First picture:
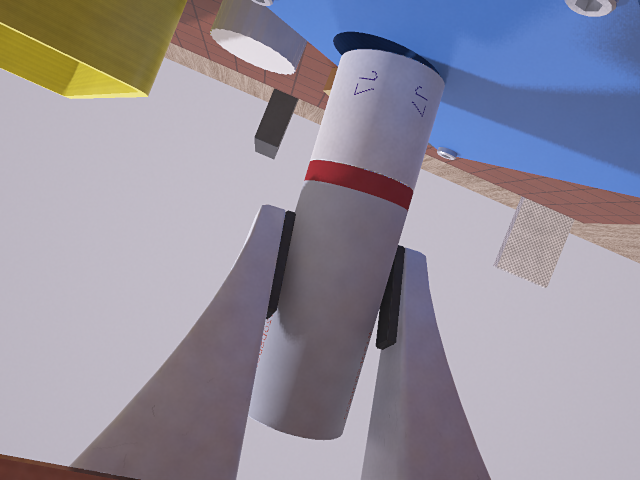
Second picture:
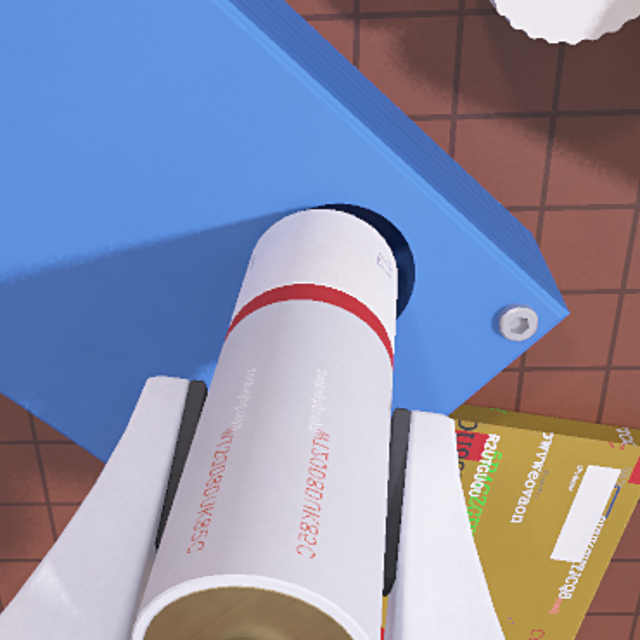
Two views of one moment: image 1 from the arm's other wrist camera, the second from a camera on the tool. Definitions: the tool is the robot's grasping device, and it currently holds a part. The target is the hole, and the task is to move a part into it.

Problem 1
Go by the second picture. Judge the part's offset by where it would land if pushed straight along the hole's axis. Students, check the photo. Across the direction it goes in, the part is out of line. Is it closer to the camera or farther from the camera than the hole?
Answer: Closer
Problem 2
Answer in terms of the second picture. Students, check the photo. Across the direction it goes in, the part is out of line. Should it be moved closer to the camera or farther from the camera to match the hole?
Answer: Farther
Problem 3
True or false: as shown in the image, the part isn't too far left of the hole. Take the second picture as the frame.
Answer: False
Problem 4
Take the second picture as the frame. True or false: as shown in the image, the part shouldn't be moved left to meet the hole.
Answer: True
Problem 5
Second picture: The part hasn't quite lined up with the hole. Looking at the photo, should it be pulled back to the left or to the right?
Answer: It should be pulled back to the right.
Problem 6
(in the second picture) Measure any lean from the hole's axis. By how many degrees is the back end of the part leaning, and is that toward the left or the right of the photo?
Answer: 5°, toward the left.
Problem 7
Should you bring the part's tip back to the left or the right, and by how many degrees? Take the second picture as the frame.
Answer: The left, 5°
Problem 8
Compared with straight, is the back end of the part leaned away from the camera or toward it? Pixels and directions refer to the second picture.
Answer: Away from the camera
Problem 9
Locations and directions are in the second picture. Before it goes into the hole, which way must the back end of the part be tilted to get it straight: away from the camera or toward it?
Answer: The back end must be tilted 2° toward the camera.
